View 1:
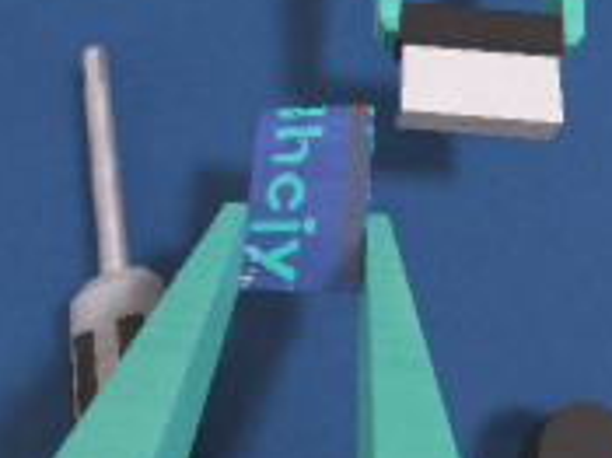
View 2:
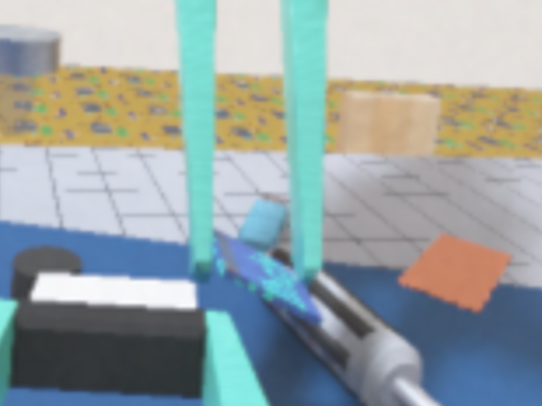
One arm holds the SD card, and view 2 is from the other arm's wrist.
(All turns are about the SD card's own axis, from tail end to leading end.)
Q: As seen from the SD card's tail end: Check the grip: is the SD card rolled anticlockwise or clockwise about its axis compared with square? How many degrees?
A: anticlockwise, 24 degrees
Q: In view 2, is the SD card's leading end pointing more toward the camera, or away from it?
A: toward
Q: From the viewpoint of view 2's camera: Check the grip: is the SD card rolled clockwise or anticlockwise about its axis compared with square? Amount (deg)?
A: clockwise, 24 degrees
